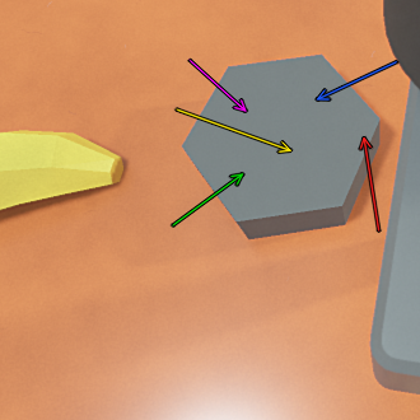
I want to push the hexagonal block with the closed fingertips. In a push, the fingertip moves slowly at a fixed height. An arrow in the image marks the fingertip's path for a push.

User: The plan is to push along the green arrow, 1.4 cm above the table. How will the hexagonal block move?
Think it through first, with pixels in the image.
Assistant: The push goes from (172, 225) to (242, 174).
In the image, it goes mostly right.
The center of mass is at (286, 144).
The push's line passes through the center of mass.
Pushing right, through the center of mass, slides it with almost no turn.
Answer: It slides along with almost no turn.
